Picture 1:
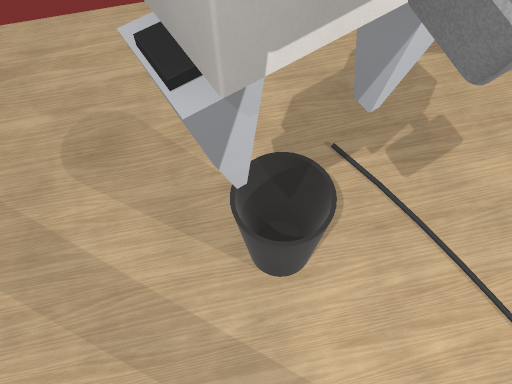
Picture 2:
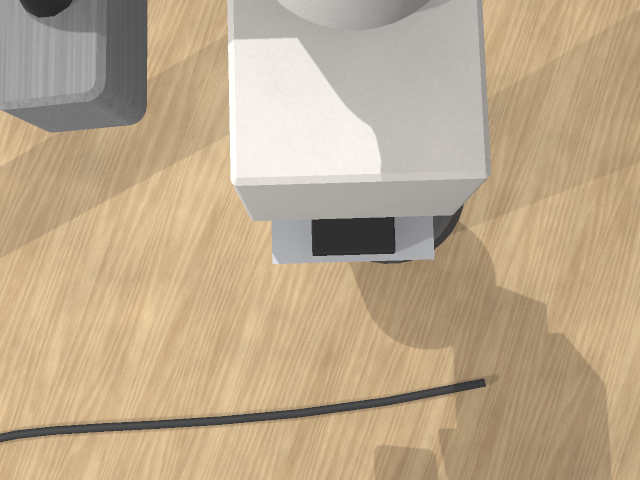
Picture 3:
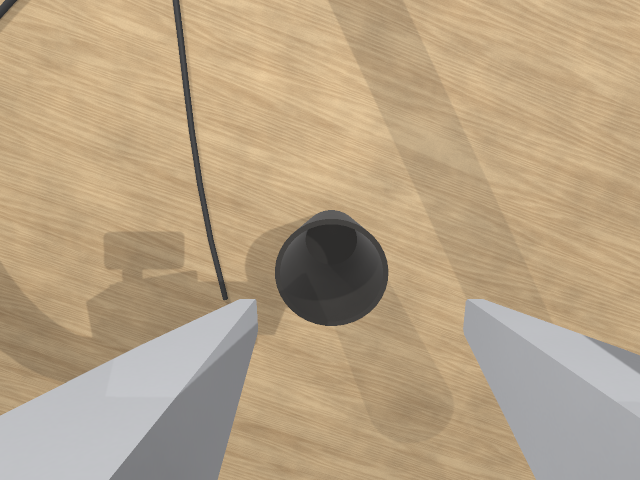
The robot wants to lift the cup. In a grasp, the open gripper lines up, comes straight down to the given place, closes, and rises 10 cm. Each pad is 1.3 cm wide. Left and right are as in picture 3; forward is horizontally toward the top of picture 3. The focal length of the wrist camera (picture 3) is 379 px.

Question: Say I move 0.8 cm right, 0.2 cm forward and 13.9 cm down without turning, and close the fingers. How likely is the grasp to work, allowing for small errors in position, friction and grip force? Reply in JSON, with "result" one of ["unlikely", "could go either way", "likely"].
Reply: {"result": "unlikely"}

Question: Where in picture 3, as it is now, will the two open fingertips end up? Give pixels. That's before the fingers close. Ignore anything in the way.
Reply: (305, 224) and (409, 223)

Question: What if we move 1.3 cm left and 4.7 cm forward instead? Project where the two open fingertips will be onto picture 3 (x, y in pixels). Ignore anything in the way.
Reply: (209, 182) and (436, 180)

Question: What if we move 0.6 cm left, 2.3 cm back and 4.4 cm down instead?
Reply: (264, 316) and (416, 316)

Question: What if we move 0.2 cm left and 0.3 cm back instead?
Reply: (252, 321) and (458, 321)

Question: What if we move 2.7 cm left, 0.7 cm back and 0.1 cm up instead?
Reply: (183, 334) and (387, 335)

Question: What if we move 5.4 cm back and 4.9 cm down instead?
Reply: (279, 368) and (421, 369)

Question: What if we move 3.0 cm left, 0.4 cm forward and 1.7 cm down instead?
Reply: (189, 285) and (373, 285)

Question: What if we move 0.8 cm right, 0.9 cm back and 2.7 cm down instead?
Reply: (288, 306) and (459, 306)

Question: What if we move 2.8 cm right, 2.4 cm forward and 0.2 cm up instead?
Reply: (336, 253) and (559, 252)
